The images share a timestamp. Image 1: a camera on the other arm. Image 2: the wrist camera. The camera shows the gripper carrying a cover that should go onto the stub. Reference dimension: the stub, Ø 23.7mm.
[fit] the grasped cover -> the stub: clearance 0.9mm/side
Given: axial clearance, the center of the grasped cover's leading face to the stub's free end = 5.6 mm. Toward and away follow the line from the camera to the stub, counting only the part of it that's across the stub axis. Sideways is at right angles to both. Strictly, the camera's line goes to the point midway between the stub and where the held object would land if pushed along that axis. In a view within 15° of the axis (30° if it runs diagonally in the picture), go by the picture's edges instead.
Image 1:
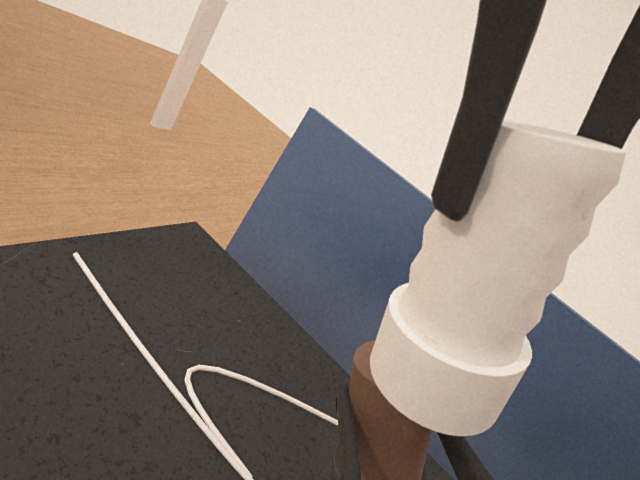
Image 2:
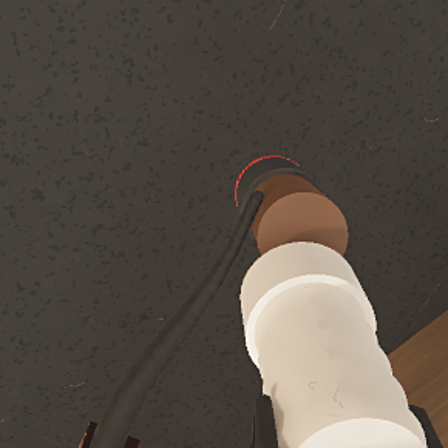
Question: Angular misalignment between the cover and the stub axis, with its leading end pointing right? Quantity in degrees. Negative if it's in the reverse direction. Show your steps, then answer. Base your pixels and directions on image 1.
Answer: Leading end at (432, 377)
50 mm back along its center line: (525, 169)
If it were straight, that would be at (479, 157)
The difference has a component of 43.8 px right
At about 5.94 px/mm, that's 43.8 / 5.94 = 7.4 mm
Its rear end leans asin(7.4 / 50) = 9° that way, so its leading end points left
Final answer: -9

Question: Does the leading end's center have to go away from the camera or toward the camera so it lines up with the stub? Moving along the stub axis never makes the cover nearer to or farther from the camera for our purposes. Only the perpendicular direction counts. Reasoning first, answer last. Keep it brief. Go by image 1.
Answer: Image 1: leading end at (432, 377), stub at (398, 363)
Image 2: leading end at (298, 294), stub at (302, 237)
Let g be the gap along the axis, d the offset away from image 1's camera, and s the offset to the right in image 1
s ≈ 8.6 mm
In image 1 it looks -1.1 mm out along the axis: 0.84 g + 0.54 d - 0.03 s = -1.1
In image 2 it looks -9.1 mm across the axis (right is positive): 0.99 d + 0.15 s = -9.1
Solving: g = 5.7 mm, d = -10.5 mm
Final answer: away

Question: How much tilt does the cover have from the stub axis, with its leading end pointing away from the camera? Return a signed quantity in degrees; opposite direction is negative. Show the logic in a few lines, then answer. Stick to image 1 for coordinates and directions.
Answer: If it were straight, the cover would be seen about 57° from end-on
It's seen about 51° from end-on
Its rear end leans 57 - 51 = 6° toward the camera, so its leading end points away from the camera
Final answer: 6

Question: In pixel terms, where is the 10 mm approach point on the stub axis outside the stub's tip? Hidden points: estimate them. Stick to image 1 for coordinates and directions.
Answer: (404, 330)

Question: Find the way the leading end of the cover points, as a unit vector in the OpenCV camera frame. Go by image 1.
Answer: [-0.19, 0.88, 0.44]

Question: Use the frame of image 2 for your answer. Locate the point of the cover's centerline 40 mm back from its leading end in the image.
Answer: (334, 405)

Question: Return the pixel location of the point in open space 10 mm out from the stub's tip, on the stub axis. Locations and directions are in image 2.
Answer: (309, 247)

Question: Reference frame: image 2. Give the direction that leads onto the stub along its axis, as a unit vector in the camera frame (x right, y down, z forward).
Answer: [-0.04, -0.12, 0.99]

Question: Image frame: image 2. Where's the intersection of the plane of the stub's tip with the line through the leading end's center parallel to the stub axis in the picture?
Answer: (295, 287)

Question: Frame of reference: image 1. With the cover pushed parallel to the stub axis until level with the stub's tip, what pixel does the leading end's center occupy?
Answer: (428, 398)
